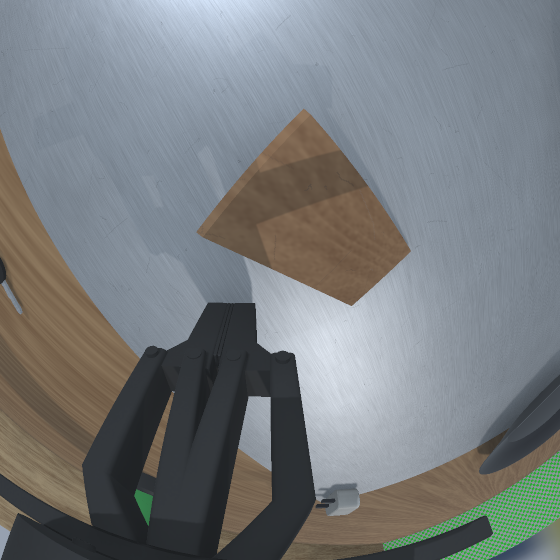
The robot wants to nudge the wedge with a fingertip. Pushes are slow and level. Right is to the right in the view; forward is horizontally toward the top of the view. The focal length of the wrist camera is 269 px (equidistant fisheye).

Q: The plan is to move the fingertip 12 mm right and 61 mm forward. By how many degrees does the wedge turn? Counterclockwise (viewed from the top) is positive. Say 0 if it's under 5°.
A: -43

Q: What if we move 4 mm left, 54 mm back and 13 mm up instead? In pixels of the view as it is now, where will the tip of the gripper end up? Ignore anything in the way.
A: [233, 412]

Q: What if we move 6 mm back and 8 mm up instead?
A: [230, 336]
